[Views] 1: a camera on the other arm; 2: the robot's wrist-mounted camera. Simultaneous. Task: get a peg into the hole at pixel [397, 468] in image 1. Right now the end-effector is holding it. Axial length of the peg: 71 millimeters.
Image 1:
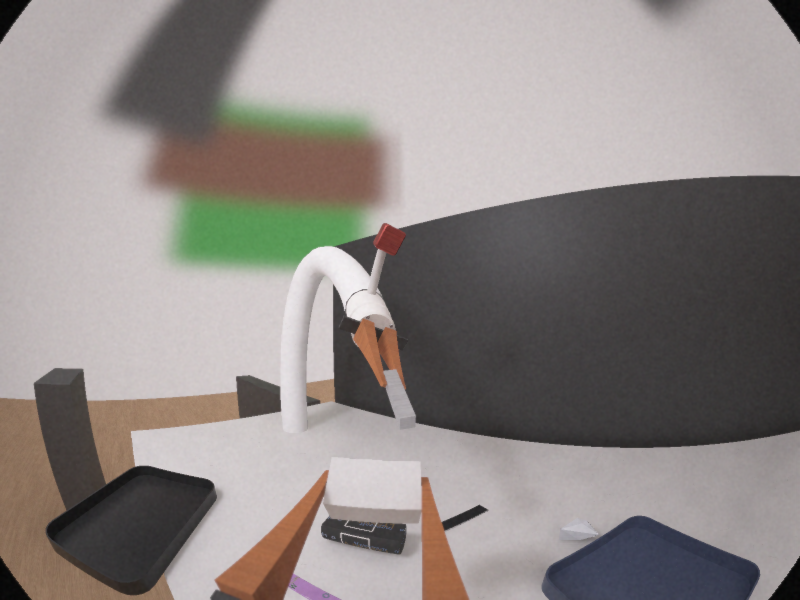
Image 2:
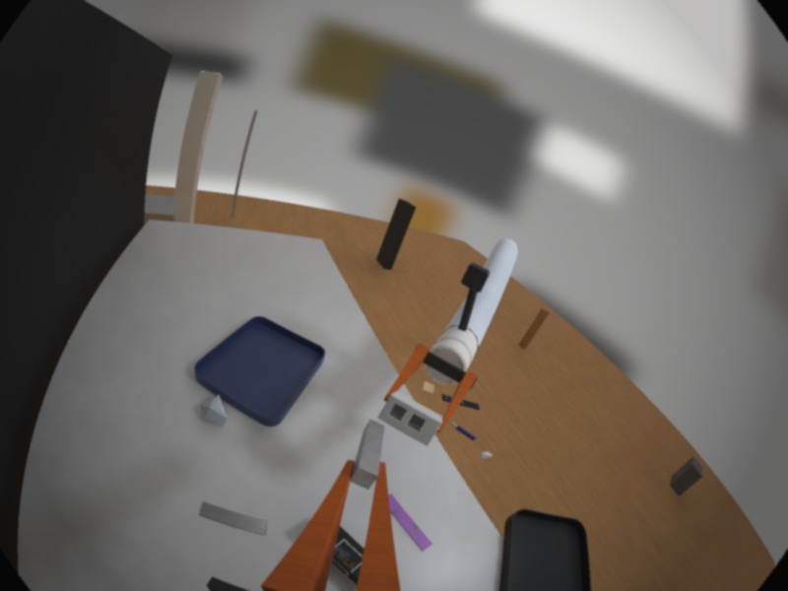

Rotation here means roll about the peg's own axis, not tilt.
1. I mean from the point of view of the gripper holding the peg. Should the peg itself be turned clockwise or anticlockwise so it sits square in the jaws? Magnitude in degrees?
Anticlockwise, 27°

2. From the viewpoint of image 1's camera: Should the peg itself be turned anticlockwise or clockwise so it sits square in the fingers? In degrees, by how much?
Clockwise, 27°

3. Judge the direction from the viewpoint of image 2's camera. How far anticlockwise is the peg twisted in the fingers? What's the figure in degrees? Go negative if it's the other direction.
-27
